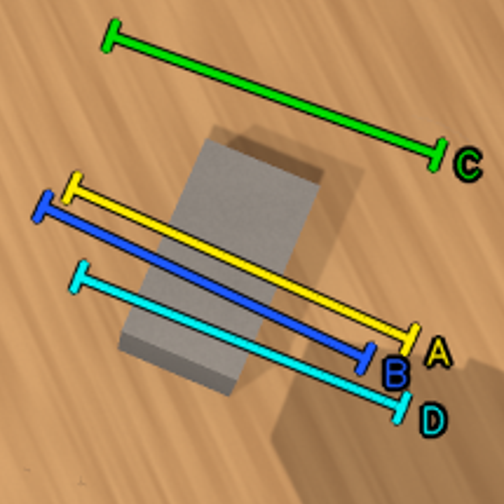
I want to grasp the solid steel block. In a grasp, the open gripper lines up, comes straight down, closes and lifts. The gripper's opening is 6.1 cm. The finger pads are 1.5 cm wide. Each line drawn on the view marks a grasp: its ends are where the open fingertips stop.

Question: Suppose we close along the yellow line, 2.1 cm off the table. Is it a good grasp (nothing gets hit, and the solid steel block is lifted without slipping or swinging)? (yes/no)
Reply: no
